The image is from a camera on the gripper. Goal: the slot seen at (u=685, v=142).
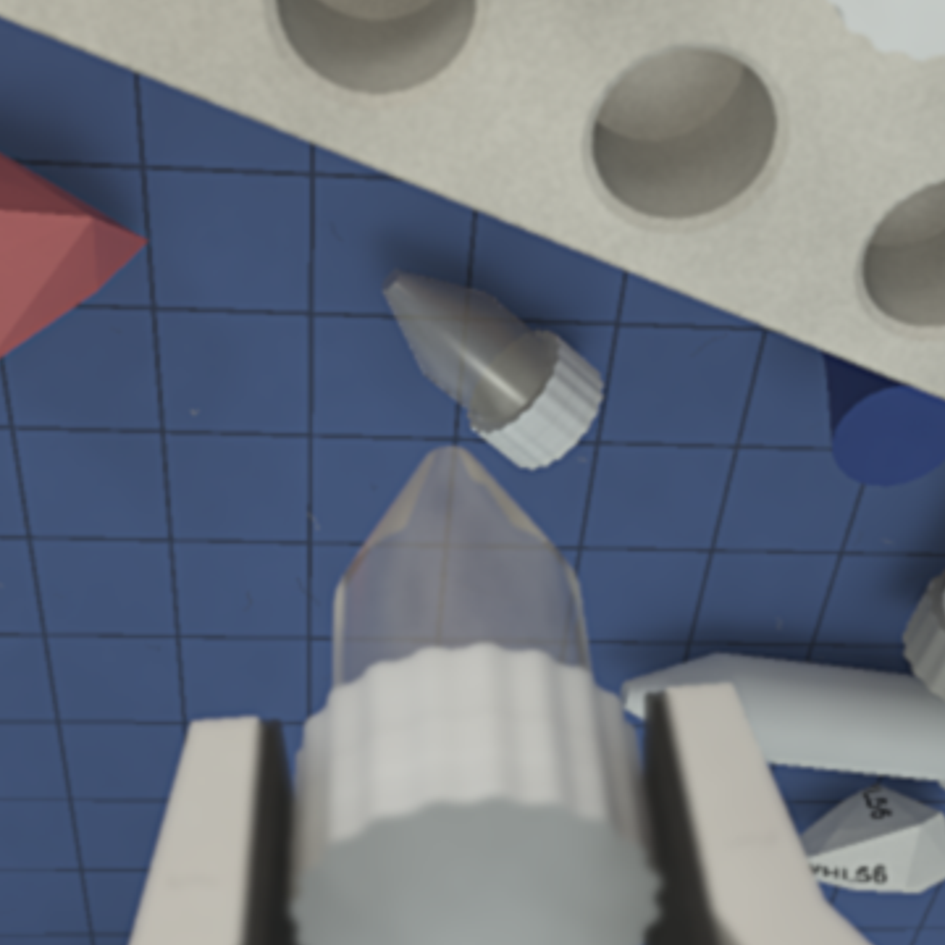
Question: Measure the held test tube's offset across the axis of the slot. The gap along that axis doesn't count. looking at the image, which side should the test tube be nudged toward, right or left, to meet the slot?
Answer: right
